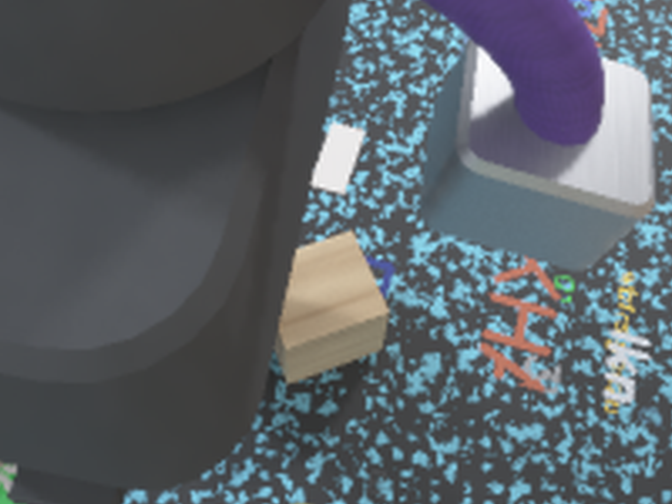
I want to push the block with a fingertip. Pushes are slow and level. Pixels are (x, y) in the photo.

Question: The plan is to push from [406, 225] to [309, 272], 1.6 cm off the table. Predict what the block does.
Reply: It slides, and turns counterclockwise by about 50° (seen from above).
